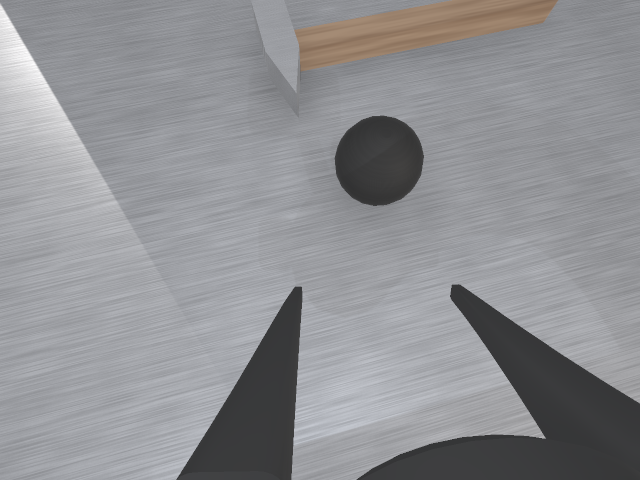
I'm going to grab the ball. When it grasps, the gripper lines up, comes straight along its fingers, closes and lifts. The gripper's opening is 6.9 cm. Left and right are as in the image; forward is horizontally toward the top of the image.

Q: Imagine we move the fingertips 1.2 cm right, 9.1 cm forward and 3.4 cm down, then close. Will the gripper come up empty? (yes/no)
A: no
